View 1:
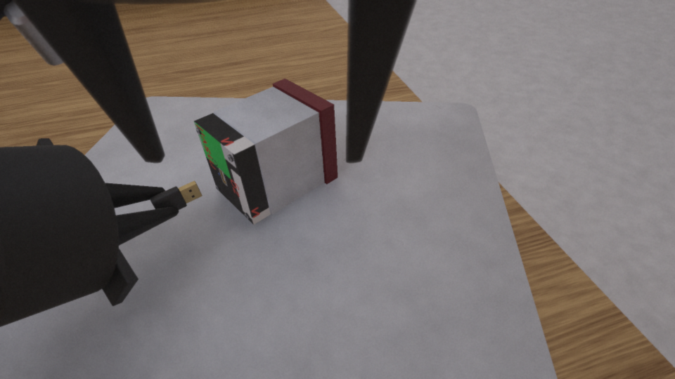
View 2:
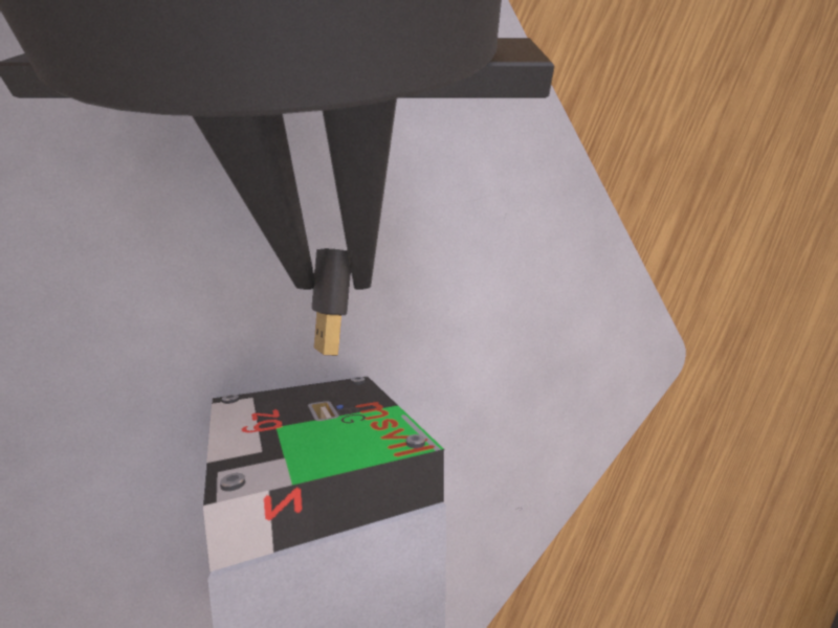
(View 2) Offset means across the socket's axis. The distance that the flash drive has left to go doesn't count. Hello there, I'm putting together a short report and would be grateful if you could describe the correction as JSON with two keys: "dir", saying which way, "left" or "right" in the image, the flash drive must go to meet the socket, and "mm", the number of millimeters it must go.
{"dir": "left", "mm": 1.5}
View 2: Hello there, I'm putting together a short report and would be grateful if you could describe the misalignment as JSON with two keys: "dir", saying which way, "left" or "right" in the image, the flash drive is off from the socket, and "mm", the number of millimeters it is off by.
{"dir": "right", "mm": 1.5}
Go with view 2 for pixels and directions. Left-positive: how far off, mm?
-1.5 mm
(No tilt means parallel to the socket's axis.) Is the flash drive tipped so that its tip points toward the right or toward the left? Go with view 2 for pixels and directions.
Its tip points toward the left.
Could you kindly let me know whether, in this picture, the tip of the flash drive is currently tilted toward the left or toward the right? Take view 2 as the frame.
The tip is tilted toward the left.
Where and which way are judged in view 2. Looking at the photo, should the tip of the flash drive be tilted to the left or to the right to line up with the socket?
To the right.
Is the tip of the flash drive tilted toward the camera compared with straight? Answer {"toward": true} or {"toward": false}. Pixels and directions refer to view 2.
{"toward": true}
